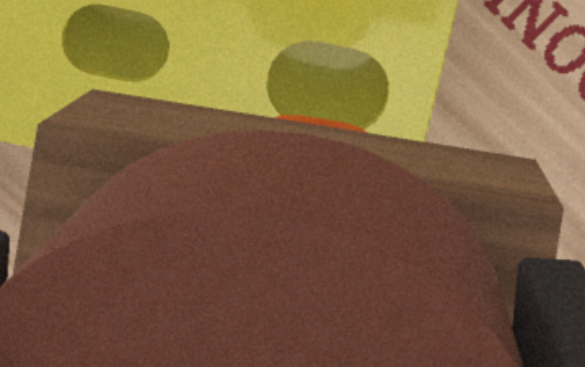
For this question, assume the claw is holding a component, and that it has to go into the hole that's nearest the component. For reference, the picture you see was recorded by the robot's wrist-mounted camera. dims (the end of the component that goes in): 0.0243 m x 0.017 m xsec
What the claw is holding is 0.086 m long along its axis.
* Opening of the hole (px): (328, 87)
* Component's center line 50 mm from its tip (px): (284, 279)
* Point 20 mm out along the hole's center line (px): (326, 120)
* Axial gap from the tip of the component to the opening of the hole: 46.4 mm
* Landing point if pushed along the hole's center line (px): (320, 82)
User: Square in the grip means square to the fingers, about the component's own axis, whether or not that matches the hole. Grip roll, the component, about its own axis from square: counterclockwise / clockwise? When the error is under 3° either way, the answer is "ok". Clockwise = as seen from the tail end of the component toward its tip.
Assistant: Clockwise
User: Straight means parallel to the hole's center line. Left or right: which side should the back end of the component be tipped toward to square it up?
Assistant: Right
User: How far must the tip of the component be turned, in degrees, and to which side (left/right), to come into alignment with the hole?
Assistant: 3 degrees, left
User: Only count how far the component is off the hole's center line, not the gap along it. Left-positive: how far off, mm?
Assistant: 1.7 mm
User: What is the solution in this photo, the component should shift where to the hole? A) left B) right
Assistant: B
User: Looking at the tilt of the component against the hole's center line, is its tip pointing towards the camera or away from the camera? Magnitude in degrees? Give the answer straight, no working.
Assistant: Away, 7°
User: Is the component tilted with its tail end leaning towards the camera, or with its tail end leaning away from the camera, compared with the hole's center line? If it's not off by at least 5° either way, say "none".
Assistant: Towards
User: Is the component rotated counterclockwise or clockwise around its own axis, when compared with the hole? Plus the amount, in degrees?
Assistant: Counterclockwise, 3°
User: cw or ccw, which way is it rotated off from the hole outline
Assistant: ccw
